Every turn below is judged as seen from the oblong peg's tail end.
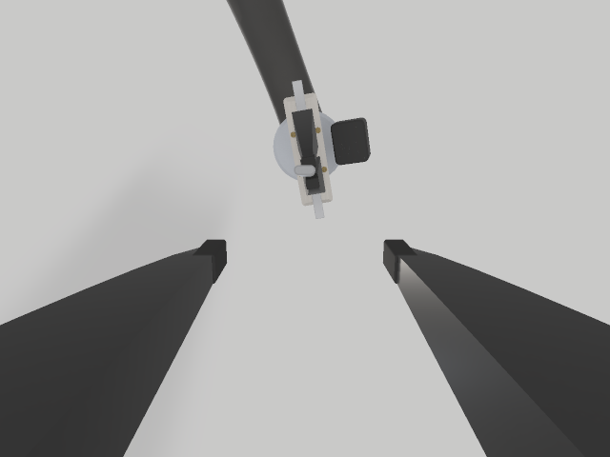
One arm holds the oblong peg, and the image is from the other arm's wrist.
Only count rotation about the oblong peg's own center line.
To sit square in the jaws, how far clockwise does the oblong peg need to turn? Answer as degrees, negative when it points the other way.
9.6

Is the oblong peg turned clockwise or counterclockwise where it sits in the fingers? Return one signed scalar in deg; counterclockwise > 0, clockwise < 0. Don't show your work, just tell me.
9.6
